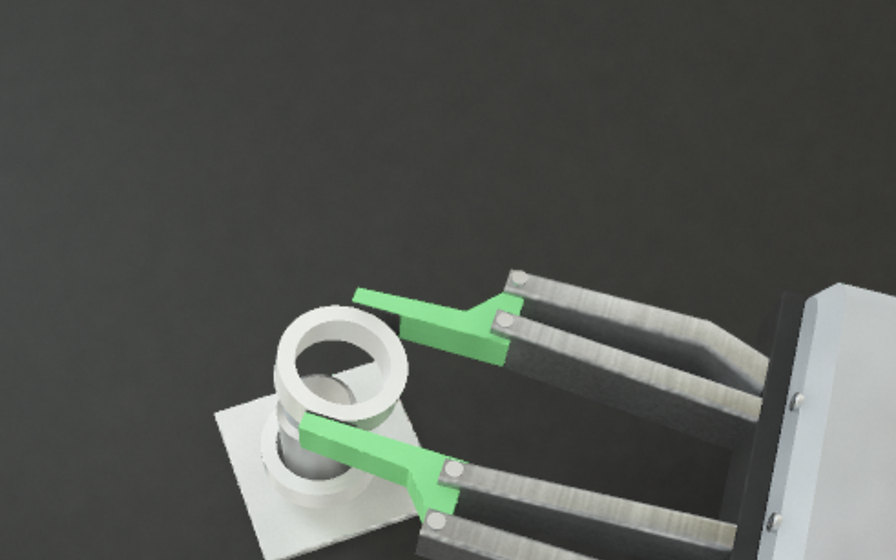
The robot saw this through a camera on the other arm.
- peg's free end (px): [316, 404]
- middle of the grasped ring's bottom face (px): [337, 380]
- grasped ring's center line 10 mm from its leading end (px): [343, 361]
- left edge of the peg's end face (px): [282, 406]
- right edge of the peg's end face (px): [350, 402]
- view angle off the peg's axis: 31 degrees
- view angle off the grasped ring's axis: 32 degrees
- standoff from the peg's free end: 3.4 mm
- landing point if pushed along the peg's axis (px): [337, 386]
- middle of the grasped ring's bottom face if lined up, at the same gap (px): [315, 398]

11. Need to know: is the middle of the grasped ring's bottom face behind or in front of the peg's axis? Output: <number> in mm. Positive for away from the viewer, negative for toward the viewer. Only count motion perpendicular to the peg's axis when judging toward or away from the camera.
5.6

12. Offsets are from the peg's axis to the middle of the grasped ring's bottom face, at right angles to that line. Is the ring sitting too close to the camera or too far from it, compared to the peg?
Too far

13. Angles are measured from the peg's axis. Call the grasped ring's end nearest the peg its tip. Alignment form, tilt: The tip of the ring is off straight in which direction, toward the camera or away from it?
The tip is off straight by 2° away from the camera.

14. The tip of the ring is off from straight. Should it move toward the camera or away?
toward

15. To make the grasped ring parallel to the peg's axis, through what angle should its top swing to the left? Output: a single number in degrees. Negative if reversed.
10
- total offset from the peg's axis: 8.4 mm
